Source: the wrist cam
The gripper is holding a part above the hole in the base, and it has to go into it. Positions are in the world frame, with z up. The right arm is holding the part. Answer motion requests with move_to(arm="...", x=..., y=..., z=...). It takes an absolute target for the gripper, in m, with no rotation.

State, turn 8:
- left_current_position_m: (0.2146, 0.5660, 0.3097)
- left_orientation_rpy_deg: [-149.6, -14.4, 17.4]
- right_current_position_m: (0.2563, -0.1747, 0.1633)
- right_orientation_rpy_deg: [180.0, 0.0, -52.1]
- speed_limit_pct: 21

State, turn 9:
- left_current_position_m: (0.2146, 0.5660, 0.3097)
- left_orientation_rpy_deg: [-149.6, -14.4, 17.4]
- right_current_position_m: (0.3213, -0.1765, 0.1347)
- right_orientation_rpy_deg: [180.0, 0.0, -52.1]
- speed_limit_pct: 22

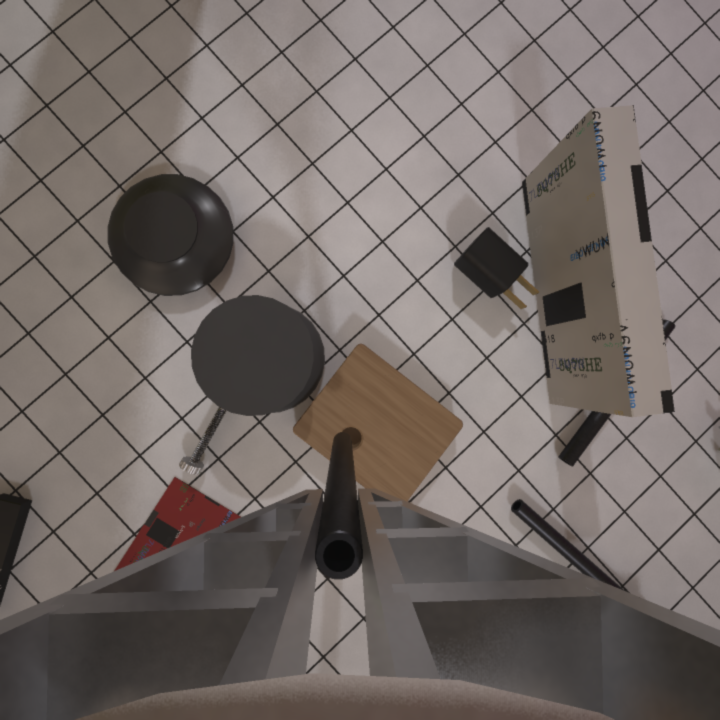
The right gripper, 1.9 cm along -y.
move_to(arm="right", x=0.3213, y=-0.1955, z=0.1347)

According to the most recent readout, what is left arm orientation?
[-149.6, -14.4, 17.4]

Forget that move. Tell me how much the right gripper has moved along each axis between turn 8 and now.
(0.0650, -0.0018, -0.0286)
